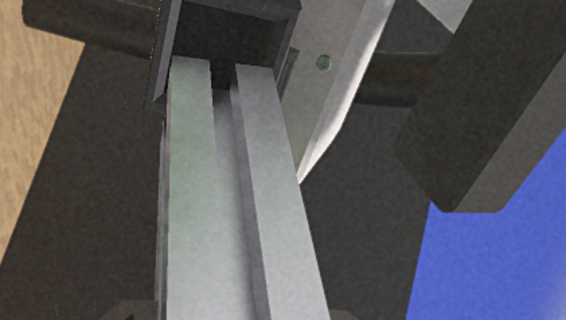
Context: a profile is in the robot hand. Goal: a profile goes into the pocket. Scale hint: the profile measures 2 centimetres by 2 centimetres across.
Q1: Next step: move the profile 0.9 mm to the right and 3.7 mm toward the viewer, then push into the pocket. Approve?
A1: Not yet. Tilt the profile's rear end 2° to the left, pivoting on its tip. Roll it 4° clockwise, as seen from its rear end. Then make that move, and slide it straight in.
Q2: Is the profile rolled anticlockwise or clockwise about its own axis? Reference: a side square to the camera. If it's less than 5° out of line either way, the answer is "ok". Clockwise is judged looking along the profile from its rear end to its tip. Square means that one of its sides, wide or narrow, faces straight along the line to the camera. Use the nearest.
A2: clockwise
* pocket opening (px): [217, 62]
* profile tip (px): [213, 108]
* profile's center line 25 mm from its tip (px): [218, 176]
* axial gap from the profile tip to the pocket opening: 14.2 mm
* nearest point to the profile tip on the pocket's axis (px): [217, 91]
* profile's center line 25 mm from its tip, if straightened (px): [213, 174]
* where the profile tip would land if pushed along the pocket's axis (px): [213, 78]
